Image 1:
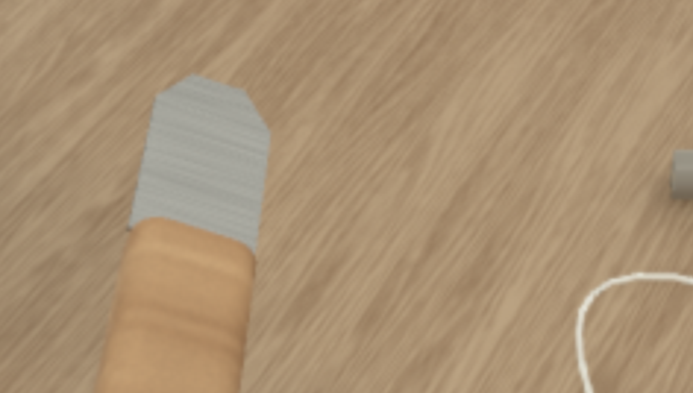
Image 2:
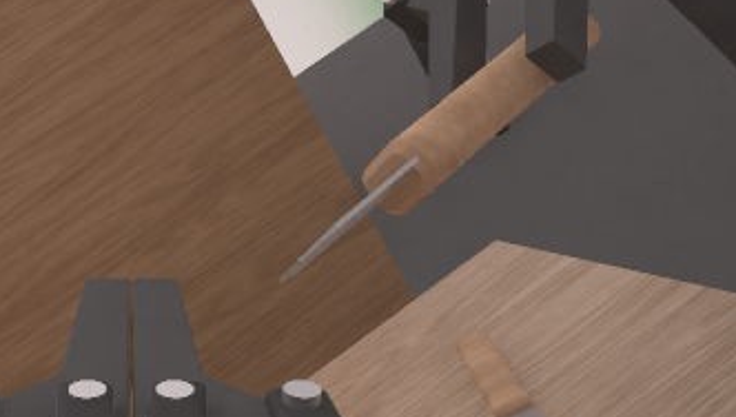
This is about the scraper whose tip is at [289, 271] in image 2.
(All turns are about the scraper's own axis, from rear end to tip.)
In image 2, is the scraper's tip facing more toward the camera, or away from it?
Toward

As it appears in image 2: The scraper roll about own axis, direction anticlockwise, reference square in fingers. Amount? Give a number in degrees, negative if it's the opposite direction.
16

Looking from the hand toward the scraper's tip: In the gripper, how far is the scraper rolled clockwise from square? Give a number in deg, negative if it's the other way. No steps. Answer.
16

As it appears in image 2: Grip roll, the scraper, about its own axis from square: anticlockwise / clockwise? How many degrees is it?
16° anticlockwise
